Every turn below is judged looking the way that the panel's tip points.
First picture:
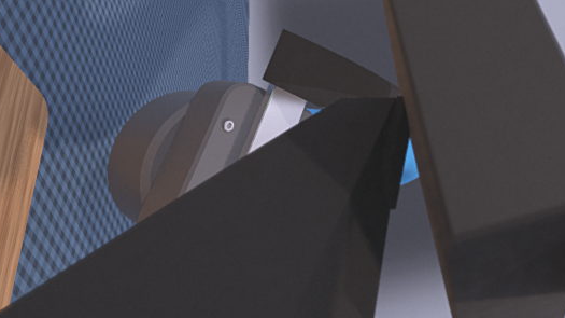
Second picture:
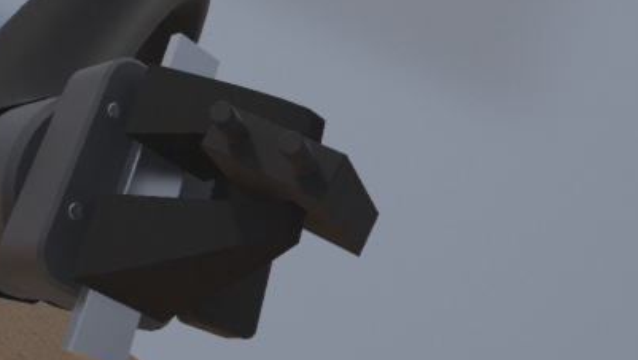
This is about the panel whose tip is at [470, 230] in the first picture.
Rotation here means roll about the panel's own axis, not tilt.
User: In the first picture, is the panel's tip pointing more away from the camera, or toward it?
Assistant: away
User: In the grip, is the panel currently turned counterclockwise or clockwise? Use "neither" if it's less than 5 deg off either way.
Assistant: counterclockwise
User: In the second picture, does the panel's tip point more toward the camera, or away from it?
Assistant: toward
